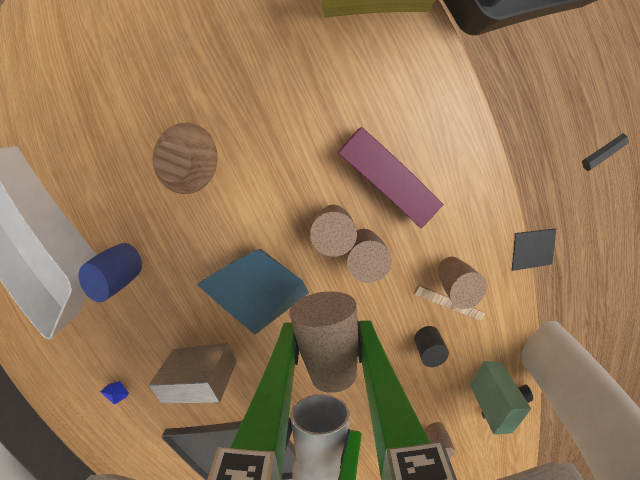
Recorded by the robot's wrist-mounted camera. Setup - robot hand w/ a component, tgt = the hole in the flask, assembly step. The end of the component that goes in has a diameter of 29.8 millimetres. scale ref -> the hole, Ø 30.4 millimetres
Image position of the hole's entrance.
[320, 413]
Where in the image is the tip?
[333, 376]
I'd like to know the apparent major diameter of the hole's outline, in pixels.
54
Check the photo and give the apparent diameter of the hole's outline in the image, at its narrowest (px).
37
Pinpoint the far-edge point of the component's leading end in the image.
[333, 362]
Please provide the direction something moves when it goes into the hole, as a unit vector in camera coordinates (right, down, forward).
[0.03, 0.96, 0.26]
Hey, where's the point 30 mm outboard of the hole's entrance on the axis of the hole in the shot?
[318, 374]
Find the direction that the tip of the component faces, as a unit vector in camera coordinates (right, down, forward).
[0.14, 0.94, 0.31]
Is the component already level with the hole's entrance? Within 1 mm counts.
no
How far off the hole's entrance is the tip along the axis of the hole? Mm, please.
23.6 mm
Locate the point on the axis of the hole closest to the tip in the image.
[318, 383]
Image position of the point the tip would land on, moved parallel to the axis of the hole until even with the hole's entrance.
[334, 406]
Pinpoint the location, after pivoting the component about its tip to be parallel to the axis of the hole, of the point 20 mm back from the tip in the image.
[333, 347]
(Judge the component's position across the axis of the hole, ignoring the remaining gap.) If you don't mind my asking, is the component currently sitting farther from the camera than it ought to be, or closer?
farther
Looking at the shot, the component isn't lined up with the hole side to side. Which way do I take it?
Left
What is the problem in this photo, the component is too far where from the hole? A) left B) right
B
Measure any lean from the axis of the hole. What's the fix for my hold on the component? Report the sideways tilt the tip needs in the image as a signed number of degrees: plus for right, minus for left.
-6°
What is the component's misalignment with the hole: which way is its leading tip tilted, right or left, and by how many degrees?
Right, 6 degrees
